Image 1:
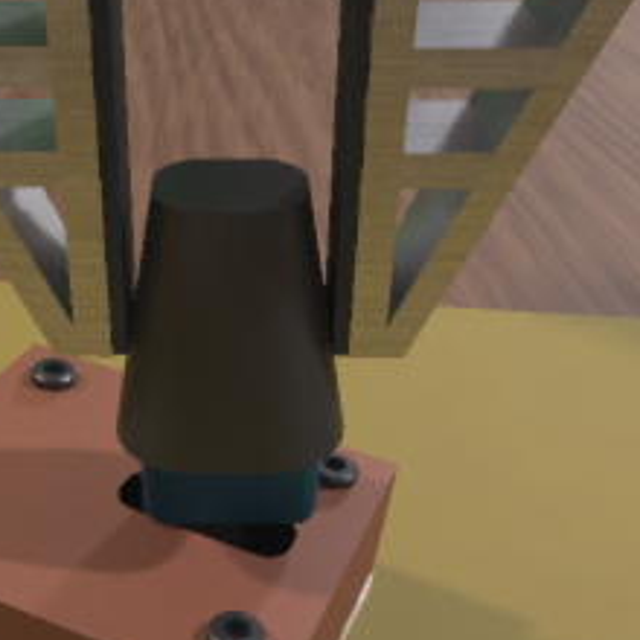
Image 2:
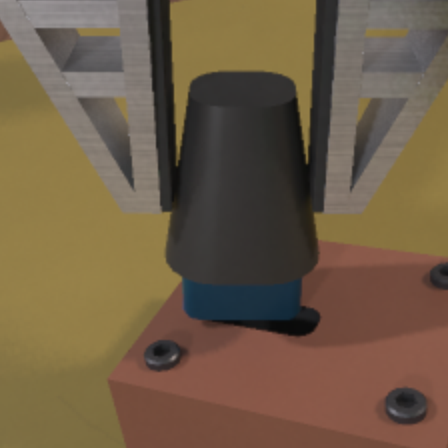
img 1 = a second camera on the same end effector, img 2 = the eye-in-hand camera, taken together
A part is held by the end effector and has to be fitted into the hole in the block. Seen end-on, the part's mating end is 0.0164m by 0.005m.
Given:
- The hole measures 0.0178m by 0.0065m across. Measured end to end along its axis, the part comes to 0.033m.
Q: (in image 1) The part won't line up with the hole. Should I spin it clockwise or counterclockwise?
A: Spin it 23° clockwise.
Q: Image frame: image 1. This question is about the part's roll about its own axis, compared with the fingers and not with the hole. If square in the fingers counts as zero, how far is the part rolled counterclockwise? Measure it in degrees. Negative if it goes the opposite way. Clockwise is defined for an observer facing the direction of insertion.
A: 0
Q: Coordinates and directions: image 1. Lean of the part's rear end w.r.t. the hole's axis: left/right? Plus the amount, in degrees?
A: 7° left
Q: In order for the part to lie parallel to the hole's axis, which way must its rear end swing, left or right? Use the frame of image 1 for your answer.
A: Right
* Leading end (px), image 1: (229, 507)
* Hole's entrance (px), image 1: (206, 512)
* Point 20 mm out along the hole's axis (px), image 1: (231, 333)
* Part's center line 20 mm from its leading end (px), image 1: (230, 325)
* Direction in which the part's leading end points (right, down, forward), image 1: [0.00, 0.84, 0.54]
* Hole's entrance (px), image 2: (257, 313)
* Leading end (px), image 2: (242, 308)
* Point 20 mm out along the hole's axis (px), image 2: (241, 191)
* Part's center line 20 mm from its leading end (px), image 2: (242, 184)
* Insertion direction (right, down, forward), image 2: [0.11, 0.84, 0.54]
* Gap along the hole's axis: 1.0 mm
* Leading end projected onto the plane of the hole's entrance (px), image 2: (242, 314)
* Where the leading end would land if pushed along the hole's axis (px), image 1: (228, 515)
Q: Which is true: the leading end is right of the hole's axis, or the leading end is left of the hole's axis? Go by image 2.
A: Left
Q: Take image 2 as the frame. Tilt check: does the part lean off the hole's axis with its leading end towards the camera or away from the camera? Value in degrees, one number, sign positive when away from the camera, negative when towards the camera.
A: 1
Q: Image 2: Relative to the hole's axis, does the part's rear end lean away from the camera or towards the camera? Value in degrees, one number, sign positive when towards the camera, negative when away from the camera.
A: 1
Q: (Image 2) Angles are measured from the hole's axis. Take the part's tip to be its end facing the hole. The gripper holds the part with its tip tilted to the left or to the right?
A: The tip is tilted to the left.
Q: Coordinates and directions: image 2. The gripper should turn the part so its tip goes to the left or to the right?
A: So the tip goes to the right.
